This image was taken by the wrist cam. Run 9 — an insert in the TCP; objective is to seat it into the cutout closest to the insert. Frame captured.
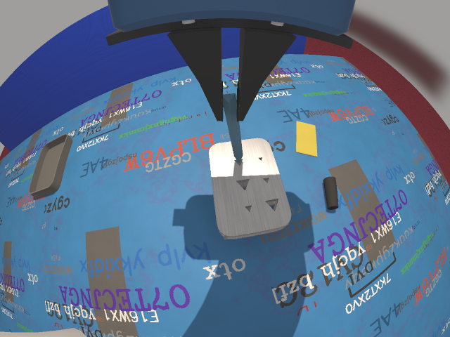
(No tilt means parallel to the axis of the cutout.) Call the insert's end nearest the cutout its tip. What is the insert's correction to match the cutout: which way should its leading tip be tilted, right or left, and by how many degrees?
Left, 5 degrees
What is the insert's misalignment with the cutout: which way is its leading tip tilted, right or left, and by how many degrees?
Right, 5 degrees
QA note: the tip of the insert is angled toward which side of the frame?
Right
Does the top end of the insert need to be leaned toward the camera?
No
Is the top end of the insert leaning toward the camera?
Yes
